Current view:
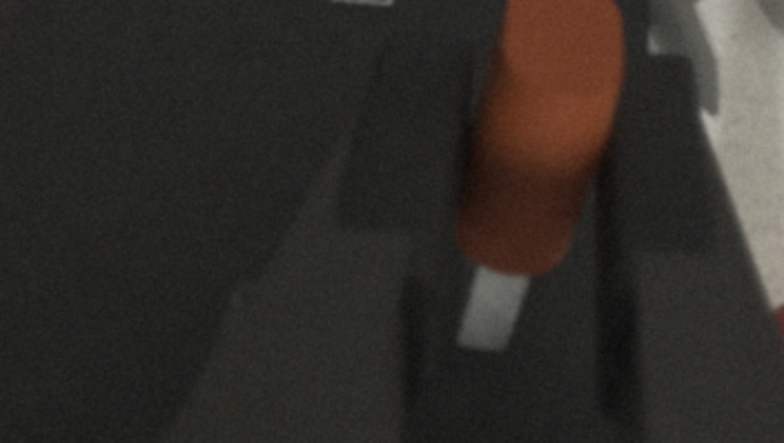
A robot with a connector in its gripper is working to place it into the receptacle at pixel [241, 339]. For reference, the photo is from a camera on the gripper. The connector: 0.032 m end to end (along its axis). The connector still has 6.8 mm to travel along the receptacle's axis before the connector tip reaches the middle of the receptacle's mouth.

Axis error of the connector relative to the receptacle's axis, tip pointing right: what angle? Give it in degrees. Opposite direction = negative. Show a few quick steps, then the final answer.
Tip at (486, 292)
30 mm back along its center line: (559, 47)
If it were straight, that would be at (490, 57)
The difference has a component of 71.8 px right
At about 13.24 px/mm, that's 71.8 / 13.24 = 5.4 mm
Its rear end leans asin(5.4 / 30) = 10° that way, so its tip points left
Final answer: -10
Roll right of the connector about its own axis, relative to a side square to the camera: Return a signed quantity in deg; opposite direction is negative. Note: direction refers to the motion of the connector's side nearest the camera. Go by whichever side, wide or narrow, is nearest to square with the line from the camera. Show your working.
Across its tip, its midline runs from (462, 288) to (510, 296)
Square to the camera, that would run from (463, 285) to (510, 299)
So it's rolled about 9° right
Final answer: 9
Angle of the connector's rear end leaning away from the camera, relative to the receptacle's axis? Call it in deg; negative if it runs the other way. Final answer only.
1
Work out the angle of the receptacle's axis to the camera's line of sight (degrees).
33°
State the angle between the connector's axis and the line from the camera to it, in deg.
38°
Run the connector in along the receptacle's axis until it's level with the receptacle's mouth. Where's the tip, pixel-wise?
(485, 332)
